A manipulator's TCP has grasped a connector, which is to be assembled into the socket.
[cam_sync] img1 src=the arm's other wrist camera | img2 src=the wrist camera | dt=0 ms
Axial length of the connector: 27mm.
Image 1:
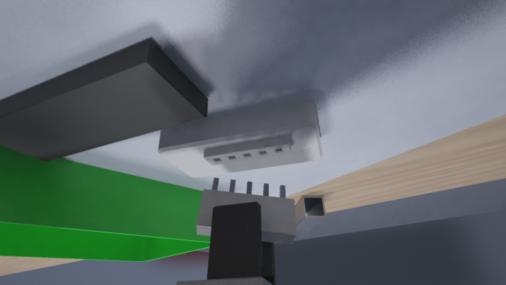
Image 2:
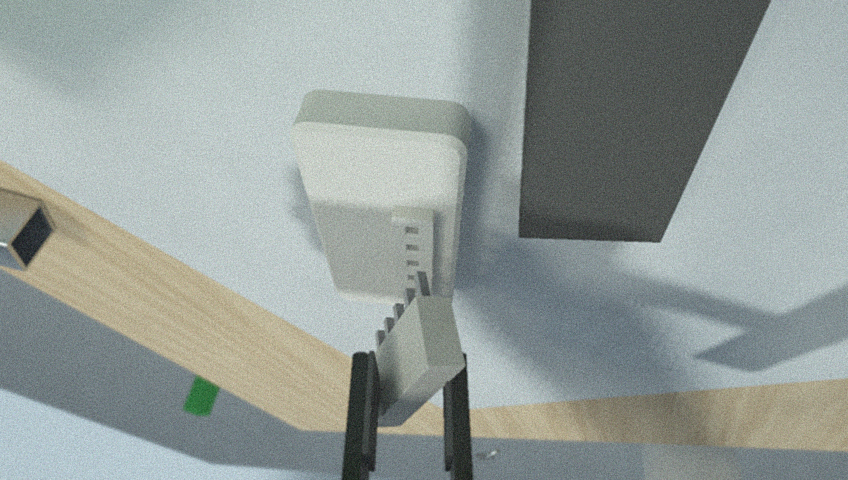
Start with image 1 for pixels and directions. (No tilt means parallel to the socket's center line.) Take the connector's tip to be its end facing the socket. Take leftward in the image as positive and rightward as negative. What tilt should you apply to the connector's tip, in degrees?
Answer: 5°

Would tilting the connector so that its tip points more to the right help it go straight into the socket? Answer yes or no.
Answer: no

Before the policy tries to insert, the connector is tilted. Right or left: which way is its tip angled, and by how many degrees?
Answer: Right, 5 degrees

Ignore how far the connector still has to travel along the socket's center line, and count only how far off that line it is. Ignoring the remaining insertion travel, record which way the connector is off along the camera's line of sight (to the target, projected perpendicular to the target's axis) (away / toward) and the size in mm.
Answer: Away, 2.1 mm

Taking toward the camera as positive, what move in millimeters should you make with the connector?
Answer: 2.1 mm

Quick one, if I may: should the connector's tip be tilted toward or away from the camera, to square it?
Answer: Toward

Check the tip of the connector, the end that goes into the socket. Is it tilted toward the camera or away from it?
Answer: Away from it

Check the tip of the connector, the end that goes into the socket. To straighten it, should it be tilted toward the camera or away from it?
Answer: Toward the camera

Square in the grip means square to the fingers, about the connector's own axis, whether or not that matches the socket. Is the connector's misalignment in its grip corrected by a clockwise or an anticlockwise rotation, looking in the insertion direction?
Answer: Anticlockwise

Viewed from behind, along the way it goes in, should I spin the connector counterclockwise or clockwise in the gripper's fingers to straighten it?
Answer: counterclockwise

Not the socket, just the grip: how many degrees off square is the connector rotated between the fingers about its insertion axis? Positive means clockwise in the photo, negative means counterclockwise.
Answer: 23°

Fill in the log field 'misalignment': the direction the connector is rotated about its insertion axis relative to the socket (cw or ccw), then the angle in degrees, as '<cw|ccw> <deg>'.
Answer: cw 23

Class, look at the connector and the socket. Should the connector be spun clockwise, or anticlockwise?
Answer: anticlockwise

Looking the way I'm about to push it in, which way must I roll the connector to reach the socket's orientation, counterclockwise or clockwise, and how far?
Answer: Counterclockwise, 23°.
